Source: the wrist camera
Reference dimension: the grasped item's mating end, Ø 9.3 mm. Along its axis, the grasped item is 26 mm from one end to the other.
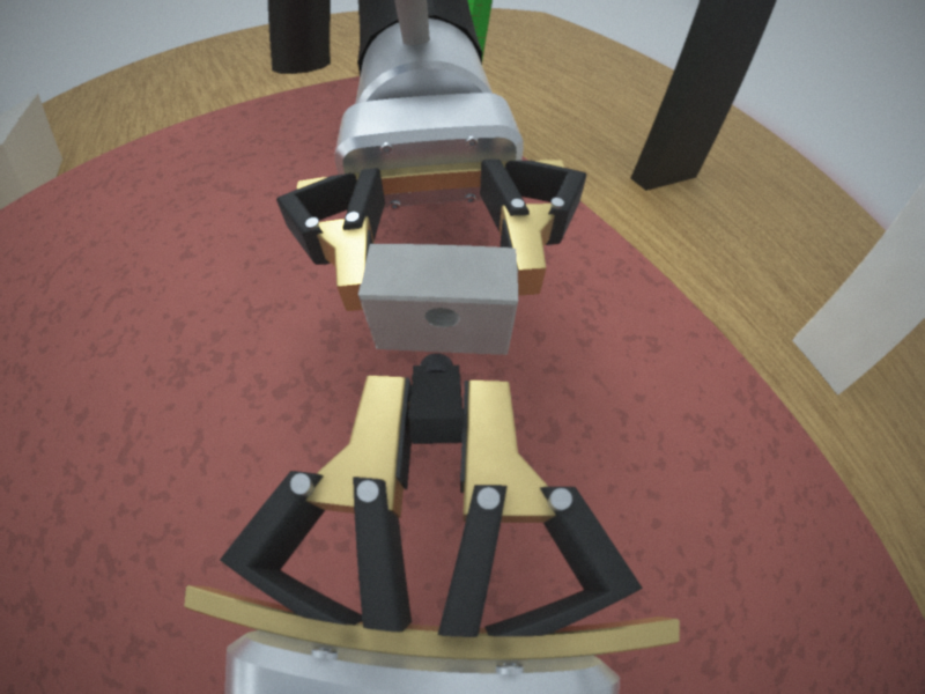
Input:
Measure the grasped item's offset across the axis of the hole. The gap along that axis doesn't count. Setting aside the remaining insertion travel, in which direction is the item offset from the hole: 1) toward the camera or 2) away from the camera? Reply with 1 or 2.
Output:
1
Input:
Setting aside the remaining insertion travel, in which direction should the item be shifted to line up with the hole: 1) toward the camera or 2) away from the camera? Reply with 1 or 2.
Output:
2
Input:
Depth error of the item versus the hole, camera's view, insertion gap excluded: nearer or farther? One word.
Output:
nearer
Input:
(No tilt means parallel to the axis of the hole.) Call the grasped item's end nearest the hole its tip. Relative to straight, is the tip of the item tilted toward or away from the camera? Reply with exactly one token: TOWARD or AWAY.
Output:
AWAY
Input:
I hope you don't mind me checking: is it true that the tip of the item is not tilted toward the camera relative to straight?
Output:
Yes
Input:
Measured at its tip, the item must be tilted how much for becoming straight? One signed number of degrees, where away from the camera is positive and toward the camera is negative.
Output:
-30°
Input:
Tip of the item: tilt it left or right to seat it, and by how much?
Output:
Right by 2°
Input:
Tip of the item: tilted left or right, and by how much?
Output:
Left by 2°
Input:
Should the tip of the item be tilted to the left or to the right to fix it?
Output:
The tip should be tilted to the right.
